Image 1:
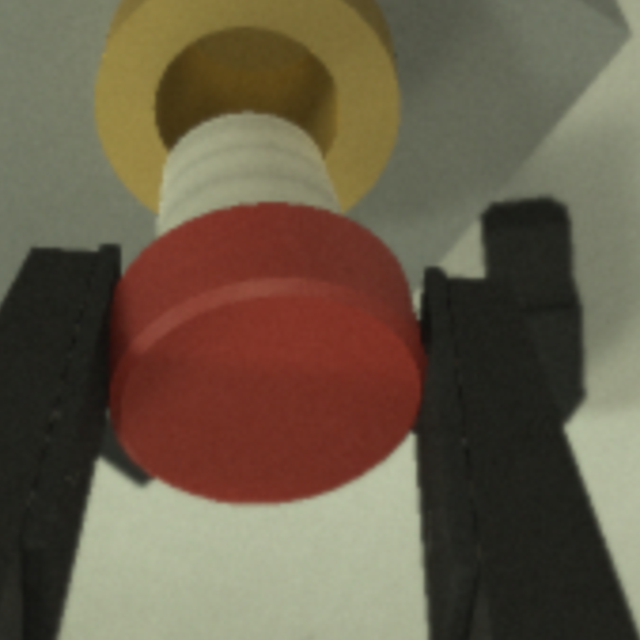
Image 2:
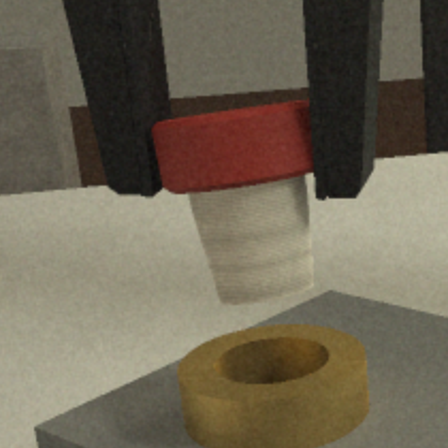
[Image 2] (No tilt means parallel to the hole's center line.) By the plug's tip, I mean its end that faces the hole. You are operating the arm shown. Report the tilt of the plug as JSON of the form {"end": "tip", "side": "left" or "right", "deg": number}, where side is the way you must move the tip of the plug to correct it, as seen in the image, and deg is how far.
{"end": "tip", "side": "left", "deg": 4}

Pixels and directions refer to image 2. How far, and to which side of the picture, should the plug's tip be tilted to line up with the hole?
4° to the left

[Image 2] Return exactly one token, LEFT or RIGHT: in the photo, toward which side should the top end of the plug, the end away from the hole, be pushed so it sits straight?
RIGHT

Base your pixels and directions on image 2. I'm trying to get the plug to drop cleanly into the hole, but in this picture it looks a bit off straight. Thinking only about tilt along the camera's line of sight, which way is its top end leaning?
Away from the camera

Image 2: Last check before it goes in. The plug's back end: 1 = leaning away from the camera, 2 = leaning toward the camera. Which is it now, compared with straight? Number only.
1

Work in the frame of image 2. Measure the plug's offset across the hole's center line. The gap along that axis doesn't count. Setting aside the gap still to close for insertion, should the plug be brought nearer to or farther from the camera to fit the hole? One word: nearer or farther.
nearer
